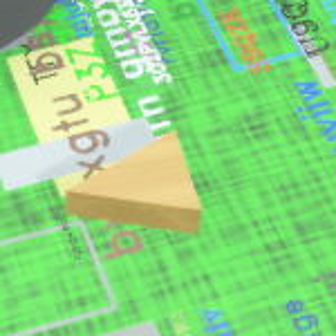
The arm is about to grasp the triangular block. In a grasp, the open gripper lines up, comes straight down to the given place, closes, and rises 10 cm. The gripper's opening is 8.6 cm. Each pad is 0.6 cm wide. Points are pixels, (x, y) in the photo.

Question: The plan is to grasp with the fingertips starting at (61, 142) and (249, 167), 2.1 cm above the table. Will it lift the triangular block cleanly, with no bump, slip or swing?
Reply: No.
